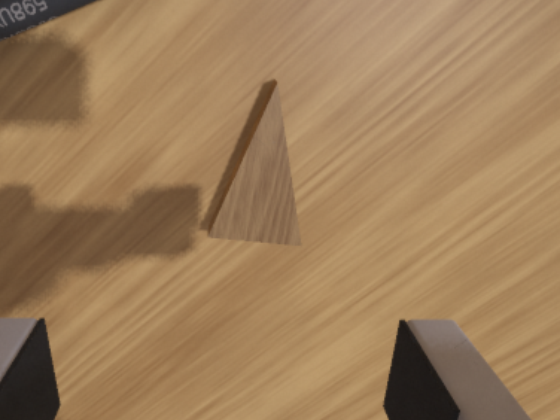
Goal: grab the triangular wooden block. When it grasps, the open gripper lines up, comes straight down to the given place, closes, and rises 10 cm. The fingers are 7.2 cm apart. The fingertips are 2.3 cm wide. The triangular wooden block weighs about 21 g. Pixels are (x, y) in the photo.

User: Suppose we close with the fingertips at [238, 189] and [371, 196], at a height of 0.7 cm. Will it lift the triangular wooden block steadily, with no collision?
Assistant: No.
